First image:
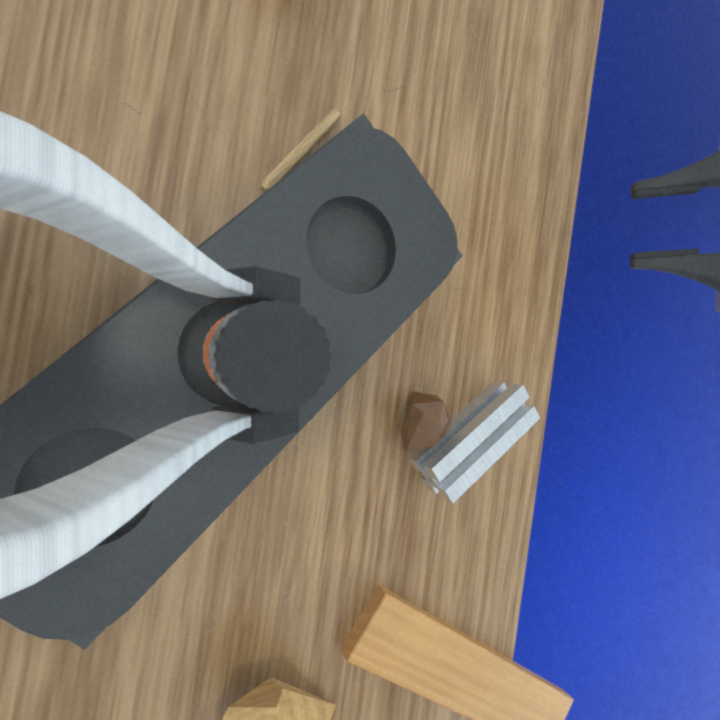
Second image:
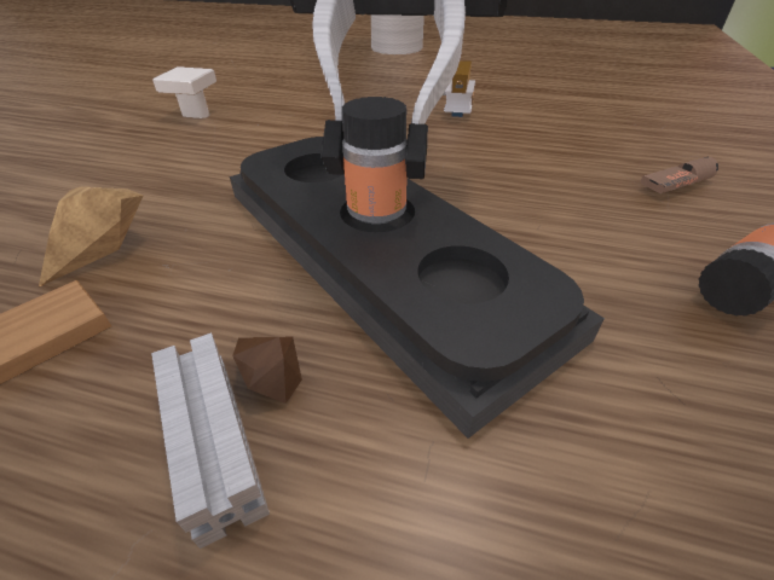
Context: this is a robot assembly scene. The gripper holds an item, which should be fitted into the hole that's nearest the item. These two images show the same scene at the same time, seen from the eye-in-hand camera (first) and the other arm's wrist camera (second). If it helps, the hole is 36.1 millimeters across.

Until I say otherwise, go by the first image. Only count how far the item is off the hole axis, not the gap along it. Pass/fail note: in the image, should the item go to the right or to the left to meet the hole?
To the left
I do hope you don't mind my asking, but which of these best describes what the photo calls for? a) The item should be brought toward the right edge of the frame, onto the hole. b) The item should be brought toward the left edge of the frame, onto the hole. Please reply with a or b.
b
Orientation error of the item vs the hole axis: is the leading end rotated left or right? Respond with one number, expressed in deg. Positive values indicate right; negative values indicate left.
0
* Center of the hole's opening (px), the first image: (236, 353)
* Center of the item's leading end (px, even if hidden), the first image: (246, 353)
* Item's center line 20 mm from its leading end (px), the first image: (256, 354)
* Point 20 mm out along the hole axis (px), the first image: (245, 354)
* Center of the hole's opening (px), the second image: (377, 210)
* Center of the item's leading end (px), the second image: (376, 210)
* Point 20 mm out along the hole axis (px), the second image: (376, 172)
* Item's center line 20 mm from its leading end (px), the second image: (375, 171)
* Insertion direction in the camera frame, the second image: [0.01, 0.74, 0.67]
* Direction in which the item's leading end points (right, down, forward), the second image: [0.01, 0.74, 0.67]
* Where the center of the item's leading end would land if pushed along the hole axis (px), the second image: (376, 214)
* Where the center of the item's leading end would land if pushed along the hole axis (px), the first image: (245, 352)
